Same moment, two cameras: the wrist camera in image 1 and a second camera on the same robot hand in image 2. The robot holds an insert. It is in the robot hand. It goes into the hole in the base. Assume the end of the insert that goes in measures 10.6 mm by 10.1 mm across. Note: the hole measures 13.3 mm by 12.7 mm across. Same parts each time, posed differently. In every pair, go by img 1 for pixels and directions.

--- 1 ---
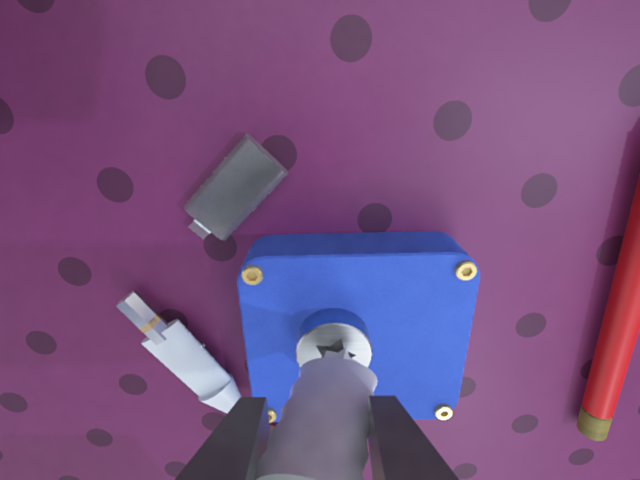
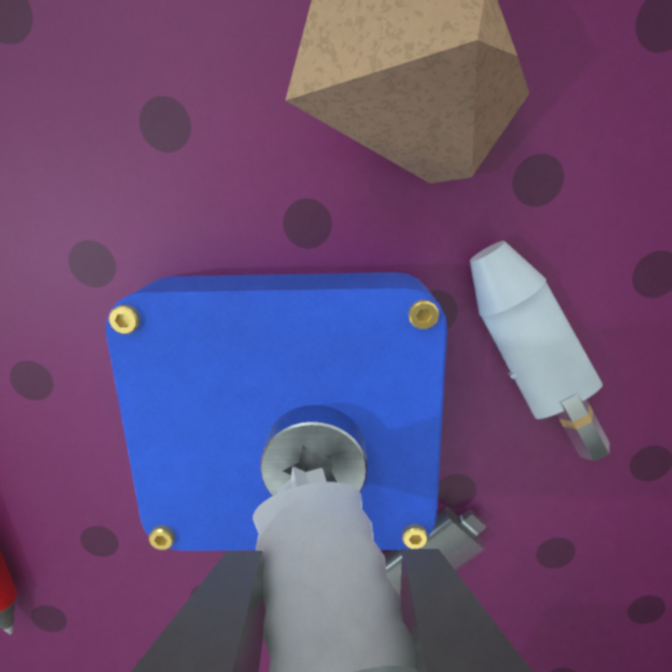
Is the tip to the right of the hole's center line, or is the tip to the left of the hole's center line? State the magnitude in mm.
Right, 2.2 mm
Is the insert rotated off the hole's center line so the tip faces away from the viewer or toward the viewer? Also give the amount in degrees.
Away, 7°
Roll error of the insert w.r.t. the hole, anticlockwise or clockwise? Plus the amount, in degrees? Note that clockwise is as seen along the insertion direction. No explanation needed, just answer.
Anticlockwise, 3°
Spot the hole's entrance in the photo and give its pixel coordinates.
(334, 355)
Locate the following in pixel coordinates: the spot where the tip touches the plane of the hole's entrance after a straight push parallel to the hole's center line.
(341, 353)
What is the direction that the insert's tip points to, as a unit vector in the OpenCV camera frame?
[0.23, -0.28, 0.93]

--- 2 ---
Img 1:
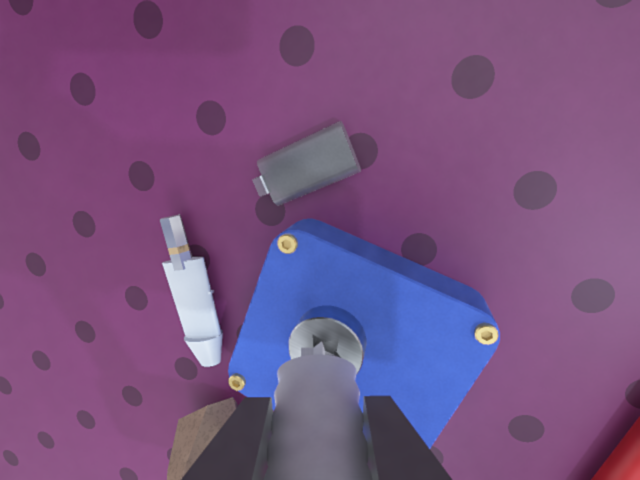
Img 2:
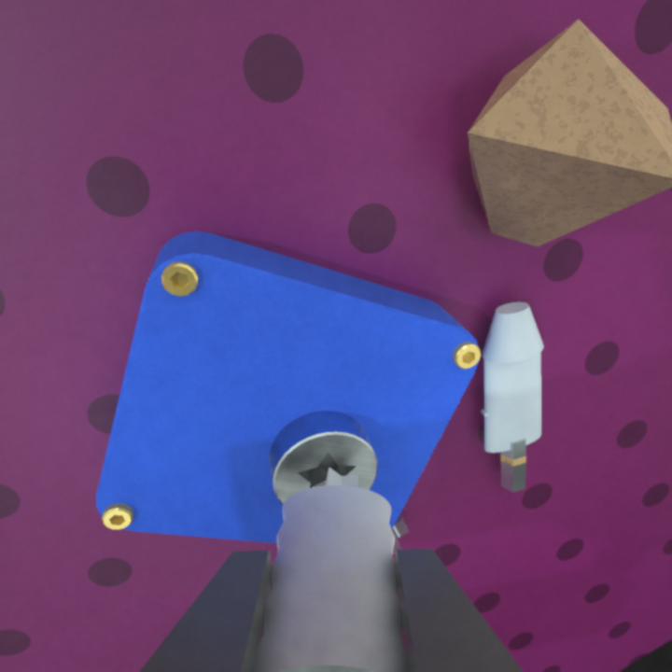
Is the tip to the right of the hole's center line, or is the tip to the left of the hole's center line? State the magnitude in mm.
Left, 1.9 mm
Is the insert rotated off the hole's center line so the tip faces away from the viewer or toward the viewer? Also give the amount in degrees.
0°
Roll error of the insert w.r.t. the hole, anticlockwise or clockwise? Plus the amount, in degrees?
Anticlockwise, 22°
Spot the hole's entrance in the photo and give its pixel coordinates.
(324, 352)
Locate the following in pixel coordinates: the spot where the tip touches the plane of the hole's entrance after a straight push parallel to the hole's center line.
(318, 350)
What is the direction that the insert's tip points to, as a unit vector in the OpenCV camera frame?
[-0.01, -0.35, 0.94]

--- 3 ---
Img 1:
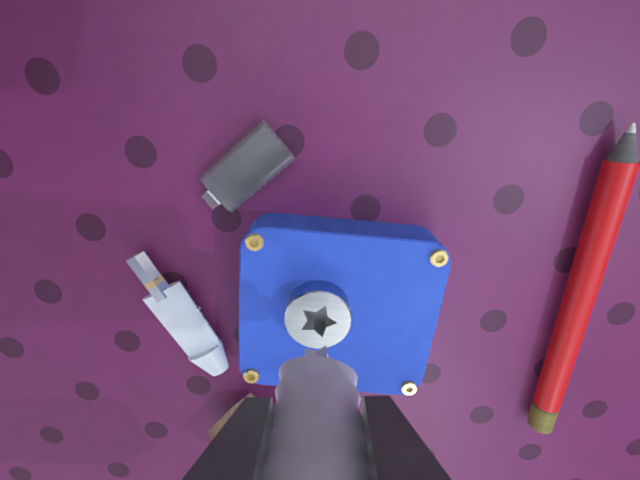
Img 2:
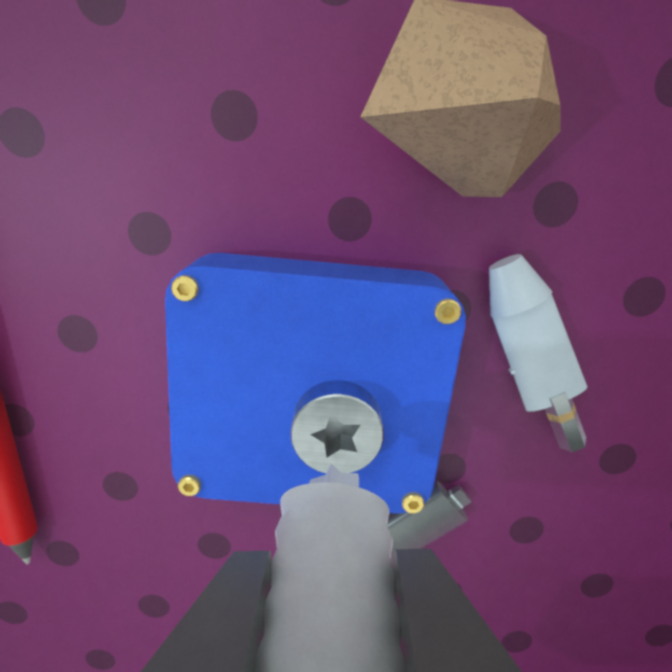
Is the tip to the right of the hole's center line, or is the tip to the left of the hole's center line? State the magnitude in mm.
Right, 0.3 mm
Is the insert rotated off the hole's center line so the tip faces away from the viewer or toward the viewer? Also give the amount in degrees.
Away, 3°
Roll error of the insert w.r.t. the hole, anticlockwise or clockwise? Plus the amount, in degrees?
Clockwise, 3°
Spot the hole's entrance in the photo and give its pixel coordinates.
(318, 321)
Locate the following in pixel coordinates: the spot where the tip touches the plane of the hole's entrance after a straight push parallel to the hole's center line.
(318, 322)
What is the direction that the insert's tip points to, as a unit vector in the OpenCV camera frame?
[0.00, -0.30, 0.95]

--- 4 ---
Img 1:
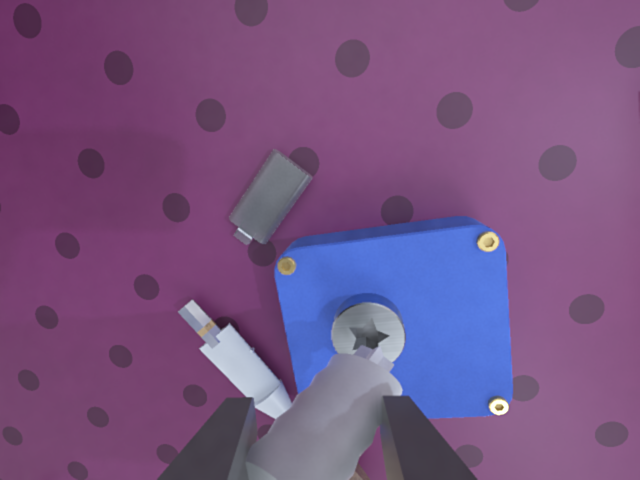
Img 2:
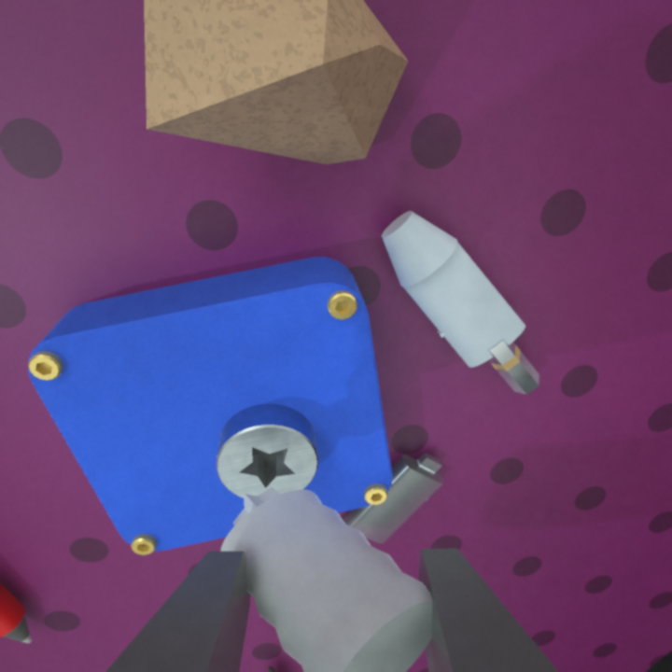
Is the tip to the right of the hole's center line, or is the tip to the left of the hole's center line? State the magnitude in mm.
Right, 2.5 mm
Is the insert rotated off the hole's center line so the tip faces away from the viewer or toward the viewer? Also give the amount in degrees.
Toward, 12°
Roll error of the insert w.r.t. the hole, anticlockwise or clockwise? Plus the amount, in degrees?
Clockwise, 4°
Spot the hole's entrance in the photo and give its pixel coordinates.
(368, 337)
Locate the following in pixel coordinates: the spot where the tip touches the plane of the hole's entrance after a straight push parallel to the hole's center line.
(375, 337)
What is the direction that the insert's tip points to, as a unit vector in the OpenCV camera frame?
[0.59, -0.38, 0.71]
